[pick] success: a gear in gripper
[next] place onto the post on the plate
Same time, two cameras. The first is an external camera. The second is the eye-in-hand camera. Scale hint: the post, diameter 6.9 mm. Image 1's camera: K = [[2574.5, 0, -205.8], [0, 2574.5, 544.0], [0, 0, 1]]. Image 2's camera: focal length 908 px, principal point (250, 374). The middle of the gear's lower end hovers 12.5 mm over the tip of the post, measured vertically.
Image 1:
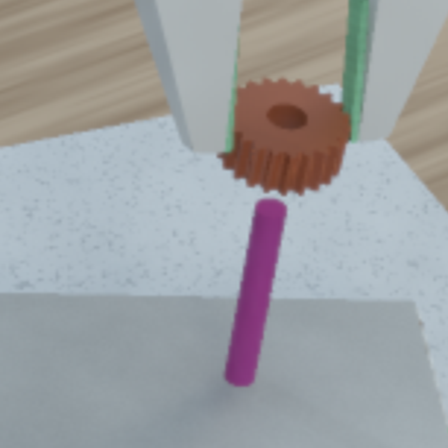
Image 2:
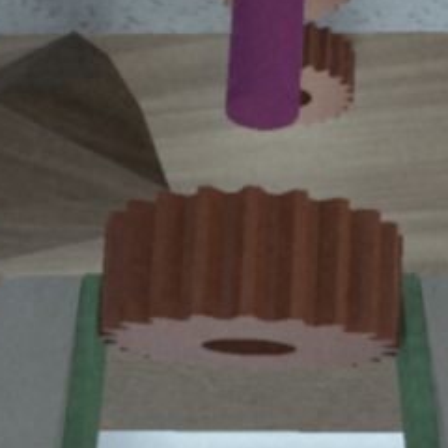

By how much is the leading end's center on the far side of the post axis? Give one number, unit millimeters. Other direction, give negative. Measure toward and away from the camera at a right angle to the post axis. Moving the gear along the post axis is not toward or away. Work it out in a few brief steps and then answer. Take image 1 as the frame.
Image 1: leading end at (278, 155), post at (271, 207)
Image 2: leading end at (254, 237), post at (262, 113)
Let g be the gap along the axis, d the offset away from image 1's camera, and s the offset to the right in image 1
s ≈ -0.5 mm
In image 1 it looks 10.7 mm out along the axis: 0.81 g + 0.59 d = 10.7
In image 2 it looks 10.5 mm out along the axis: 0.88 g - 0.42 d + 0.21 s = 10.5
Solving: g = 12.5 mm, d = 1.0 mm
So: 1.0

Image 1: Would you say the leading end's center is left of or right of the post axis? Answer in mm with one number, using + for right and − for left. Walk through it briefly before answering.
Leading end at (278, 155), post at (271, 207)
Gap along the axis ≈ 12.5 mm
Pushed straight on, it lands at (269, 204)
Its miss has a component of 2.5 px left
Scale that way ≈ 4.87 px/mm
Offset = 2.5 / 4.87 = 0.5 mm
So: -0.5

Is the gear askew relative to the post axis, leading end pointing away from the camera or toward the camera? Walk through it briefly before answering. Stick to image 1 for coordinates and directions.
If it were straight, the gear would be seen about 55° from end-on
It's seen about 52° from end-on
Its back end leans 55 - 52 = 3° toward the camera, so its leading end points away from the camera
So: Away

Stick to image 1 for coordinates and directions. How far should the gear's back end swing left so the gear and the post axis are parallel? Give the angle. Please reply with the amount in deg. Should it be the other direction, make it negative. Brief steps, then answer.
Leading end at (278, 155)
10 mm back along its center line: (287, 116)
If it were straight, that would be at (285, 114)
The difference has a component of 1.9 px right
At about 5.02 px/mm, that's 1.9 / 5.02 = 0.4 mm
Its back end leans asin(0.4 / 10) = 2° that way, so its leading end points left
So: 2
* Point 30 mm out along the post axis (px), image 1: (293, 86)
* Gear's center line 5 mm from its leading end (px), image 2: (251, 292)
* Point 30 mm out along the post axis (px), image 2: (242, 435)
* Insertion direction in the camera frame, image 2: [0.06, -0.98, 0.21]
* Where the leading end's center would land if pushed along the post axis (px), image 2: (262, 107)
